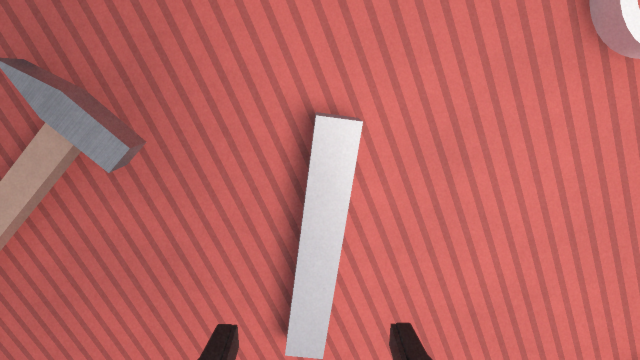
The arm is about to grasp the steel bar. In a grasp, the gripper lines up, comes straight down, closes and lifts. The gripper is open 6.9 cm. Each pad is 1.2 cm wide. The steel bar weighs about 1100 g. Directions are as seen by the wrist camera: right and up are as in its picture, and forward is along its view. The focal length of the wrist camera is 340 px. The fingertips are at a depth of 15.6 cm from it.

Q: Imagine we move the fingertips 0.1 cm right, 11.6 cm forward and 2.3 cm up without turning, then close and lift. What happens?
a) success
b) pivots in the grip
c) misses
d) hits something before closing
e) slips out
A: a
